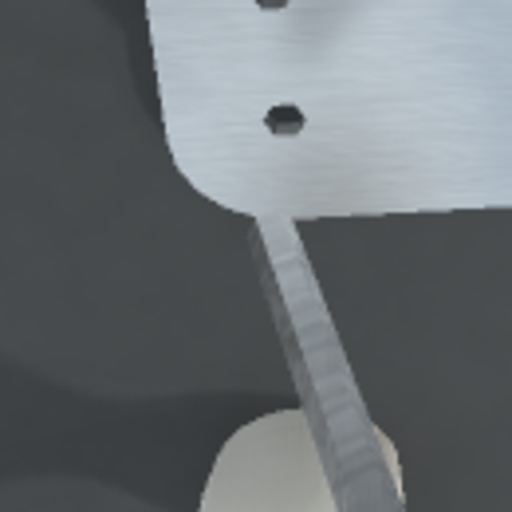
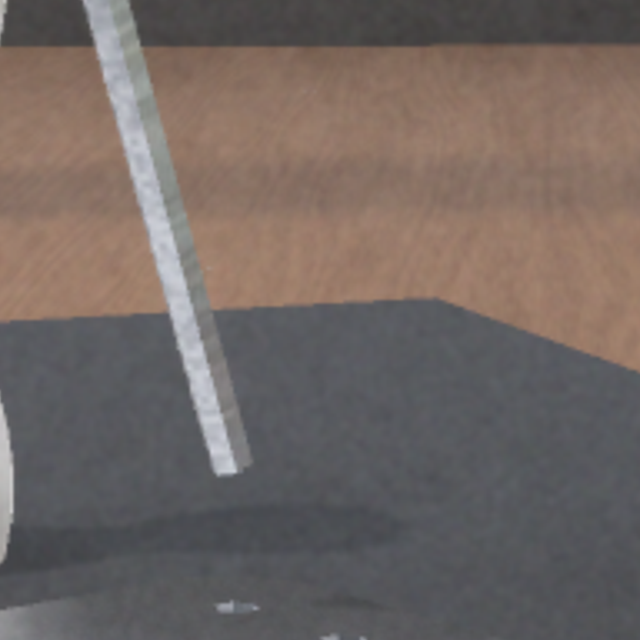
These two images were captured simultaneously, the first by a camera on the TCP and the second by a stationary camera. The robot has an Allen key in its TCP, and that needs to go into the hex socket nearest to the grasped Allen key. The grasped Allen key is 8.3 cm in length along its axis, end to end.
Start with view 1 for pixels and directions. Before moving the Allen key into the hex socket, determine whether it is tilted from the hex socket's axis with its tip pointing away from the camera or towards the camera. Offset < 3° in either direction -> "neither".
away

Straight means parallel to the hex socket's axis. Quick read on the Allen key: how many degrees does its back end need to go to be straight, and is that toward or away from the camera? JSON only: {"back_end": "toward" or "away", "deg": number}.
{"back_end": "away", "deg": 8}

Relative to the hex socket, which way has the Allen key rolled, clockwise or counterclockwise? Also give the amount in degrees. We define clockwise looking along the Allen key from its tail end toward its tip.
Hard to tell from this view: probably between 1° clockwise and 27° counterclockwise. I'd look again from closer, or from another side.

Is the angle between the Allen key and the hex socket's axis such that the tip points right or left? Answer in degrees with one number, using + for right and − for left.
-20

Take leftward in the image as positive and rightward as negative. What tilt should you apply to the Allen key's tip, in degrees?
-20°
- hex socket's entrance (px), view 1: [284, 120]
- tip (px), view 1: [269, 227]
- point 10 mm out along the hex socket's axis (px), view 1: [272, 184]
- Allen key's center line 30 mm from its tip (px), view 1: [355, 468]
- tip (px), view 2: [232, 466]
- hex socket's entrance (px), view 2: [236, 607]
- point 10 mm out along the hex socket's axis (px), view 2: [237, 516]
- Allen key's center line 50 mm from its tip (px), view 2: [114, 33]
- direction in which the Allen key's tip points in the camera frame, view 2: [0.28, 0.84, 0.46]
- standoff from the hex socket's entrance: 15 mm
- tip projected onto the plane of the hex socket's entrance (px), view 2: [231, 607]
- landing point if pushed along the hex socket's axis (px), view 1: [288, 123]

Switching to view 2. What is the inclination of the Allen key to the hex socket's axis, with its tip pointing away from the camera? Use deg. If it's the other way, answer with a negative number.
16

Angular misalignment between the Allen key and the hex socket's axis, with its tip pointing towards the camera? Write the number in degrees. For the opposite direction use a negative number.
-16
